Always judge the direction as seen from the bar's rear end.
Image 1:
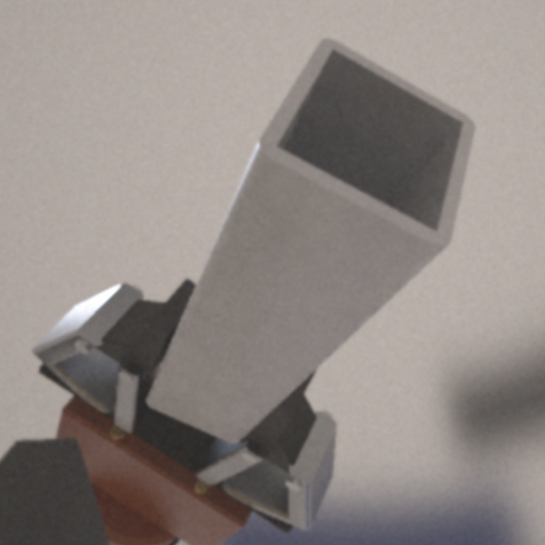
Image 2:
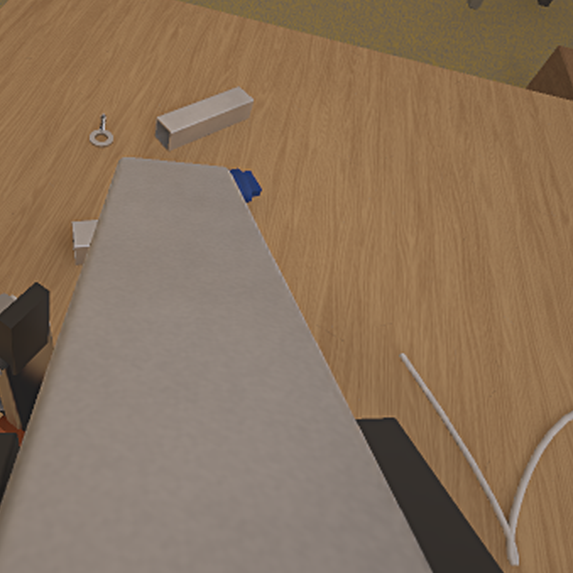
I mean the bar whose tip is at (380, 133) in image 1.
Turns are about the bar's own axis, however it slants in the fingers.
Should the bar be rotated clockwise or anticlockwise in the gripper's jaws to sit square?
Anticlockwise

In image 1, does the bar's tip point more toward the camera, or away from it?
Toward

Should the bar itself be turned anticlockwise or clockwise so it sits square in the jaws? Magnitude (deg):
Anticlockwise, 8°
